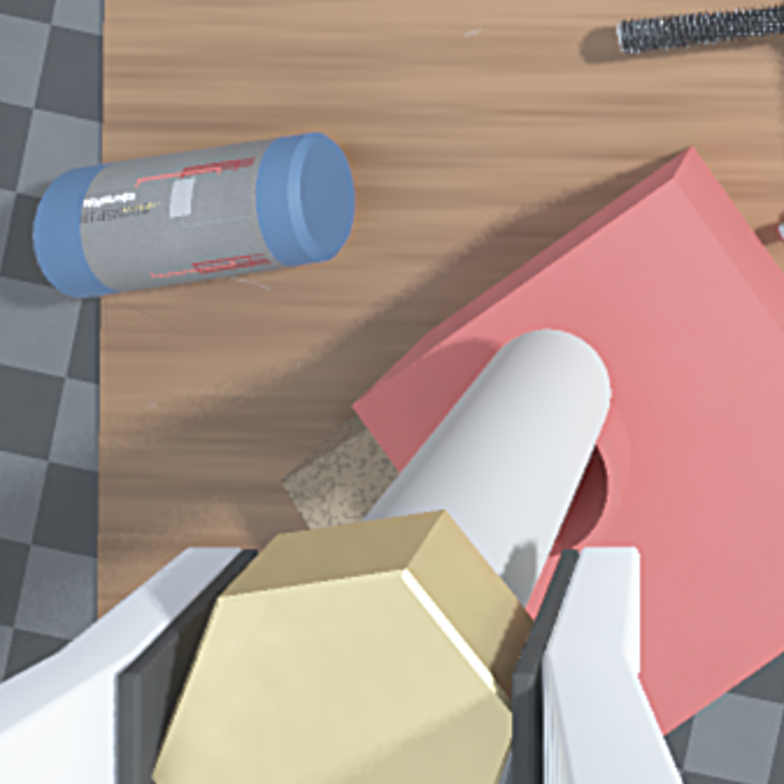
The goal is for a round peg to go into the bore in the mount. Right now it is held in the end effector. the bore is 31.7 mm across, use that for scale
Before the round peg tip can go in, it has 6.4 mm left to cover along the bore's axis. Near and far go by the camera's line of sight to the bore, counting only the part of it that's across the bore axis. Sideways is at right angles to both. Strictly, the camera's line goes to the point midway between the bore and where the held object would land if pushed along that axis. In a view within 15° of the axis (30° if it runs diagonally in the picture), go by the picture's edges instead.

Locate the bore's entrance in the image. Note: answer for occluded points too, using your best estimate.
[534, 484]
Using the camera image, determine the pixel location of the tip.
[546, 393]
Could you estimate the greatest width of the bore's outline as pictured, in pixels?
149
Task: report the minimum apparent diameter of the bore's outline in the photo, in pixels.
147
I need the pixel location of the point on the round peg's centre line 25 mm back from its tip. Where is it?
[513, 448]
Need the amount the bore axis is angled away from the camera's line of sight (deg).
29
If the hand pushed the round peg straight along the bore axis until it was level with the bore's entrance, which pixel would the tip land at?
[553, 380]
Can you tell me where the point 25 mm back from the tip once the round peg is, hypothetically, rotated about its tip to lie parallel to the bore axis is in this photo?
[513, 449]
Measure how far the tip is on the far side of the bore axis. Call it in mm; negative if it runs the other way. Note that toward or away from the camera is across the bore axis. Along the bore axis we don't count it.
-21.6
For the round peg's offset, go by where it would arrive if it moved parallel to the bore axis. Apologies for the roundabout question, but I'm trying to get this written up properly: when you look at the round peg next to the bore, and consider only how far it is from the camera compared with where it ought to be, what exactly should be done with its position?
Move it farther from the camera
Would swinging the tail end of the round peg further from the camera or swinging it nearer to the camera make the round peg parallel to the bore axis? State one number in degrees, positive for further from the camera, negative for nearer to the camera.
0
